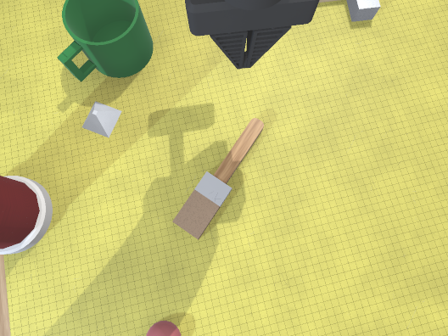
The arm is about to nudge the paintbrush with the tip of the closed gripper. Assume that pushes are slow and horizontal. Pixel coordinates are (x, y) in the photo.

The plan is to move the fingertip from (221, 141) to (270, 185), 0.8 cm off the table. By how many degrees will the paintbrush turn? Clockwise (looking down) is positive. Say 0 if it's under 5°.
46
